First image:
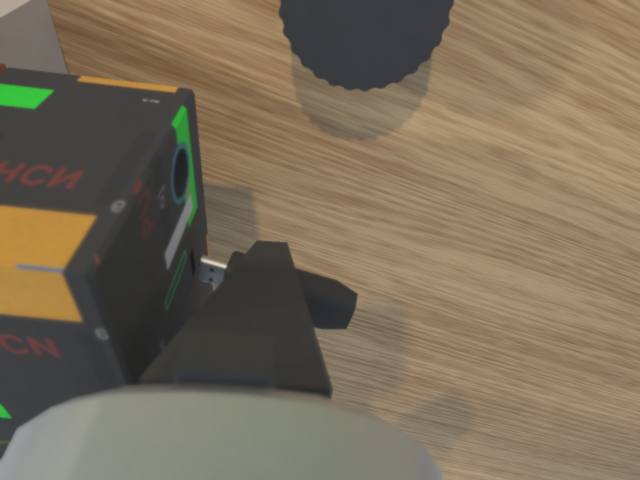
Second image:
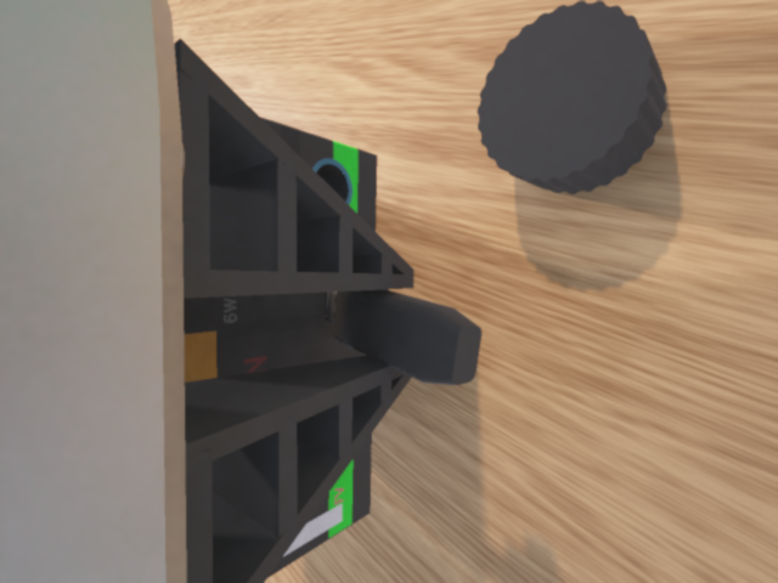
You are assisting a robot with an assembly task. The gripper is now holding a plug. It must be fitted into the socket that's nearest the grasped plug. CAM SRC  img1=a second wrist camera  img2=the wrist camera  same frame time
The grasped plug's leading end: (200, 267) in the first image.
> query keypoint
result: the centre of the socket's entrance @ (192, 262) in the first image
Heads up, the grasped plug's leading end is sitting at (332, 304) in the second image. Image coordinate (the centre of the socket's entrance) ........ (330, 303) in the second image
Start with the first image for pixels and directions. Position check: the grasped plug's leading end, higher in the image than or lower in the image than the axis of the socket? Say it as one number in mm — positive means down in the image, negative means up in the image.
1
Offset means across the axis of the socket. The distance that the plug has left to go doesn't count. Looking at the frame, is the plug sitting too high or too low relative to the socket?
Too low
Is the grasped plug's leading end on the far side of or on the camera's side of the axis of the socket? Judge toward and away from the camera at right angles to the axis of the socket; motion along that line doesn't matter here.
camera's side
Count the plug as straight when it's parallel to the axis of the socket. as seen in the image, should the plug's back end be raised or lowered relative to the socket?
it should be raised.
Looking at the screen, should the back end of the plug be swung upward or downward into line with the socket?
upward
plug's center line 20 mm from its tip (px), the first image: (277, 290)
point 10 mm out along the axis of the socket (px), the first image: (232, 266)
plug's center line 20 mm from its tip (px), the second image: (388, 325)
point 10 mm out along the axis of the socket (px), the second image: (359, 306)
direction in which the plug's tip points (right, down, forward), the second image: [-0.65, -0.18, 0.73]
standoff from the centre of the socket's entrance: 2 mm
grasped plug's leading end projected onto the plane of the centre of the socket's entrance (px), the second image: (325, 304)
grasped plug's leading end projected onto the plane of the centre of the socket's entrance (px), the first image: (191, 266)
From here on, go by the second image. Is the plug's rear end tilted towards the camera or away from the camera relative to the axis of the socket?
towards
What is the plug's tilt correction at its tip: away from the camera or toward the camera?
The tip needs 6° toward the camera.
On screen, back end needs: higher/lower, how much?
Higher, 8°
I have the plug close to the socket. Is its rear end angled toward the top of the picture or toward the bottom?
Bottom
